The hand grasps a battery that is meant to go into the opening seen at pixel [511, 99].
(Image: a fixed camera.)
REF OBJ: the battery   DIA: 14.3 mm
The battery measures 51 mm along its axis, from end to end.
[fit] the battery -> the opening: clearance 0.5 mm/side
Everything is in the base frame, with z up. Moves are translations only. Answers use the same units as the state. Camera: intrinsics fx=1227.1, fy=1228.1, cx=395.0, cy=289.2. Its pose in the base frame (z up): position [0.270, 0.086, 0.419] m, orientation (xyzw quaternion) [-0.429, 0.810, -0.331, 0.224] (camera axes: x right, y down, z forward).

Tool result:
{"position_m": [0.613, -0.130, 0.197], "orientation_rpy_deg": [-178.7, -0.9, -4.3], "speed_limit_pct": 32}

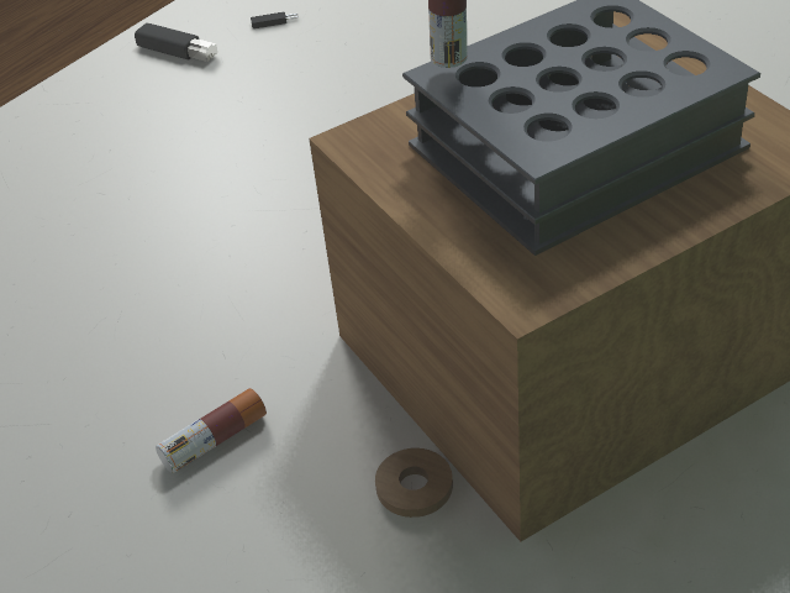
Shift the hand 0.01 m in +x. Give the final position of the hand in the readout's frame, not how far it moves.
[0.623, -0.130, 0.197]
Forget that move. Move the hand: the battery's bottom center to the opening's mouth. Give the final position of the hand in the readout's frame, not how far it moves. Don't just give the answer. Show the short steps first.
Now at [0.613, -0.130, 0.197]
Move by [-0.029, -0.008, -0.007]
x: 0.613 - 0.029 = 0.584
y: -0.130 - 0.008 = -0.138
z: 0.197 - 0.007 = 0.190
Answer: [0.584, -0.138, 0.190]
